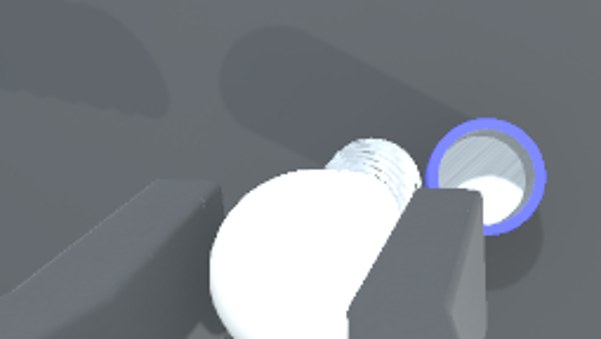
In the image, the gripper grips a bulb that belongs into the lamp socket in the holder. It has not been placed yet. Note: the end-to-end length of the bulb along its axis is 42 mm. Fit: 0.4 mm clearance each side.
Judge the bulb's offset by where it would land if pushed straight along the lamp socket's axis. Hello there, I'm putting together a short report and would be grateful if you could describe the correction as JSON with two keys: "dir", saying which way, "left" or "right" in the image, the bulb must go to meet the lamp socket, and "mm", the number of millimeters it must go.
{"dir": "right", "mm": 16.6}

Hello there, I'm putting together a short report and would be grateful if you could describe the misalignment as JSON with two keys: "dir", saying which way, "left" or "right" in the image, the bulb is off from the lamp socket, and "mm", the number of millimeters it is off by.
{"dir": "left", "mm": 16.6}

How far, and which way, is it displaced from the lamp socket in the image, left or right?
16.6 mm left

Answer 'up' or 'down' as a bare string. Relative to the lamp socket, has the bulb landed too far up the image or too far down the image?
down

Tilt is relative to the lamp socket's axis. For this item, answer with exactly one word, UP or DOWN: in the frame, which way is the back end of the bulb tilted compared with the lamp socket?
DOWN

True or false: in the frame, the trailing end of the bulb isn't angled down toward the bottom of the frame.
False

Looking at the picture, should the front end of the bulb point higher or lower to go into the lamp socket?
lower

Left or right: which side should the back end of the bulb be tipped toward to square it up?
Right
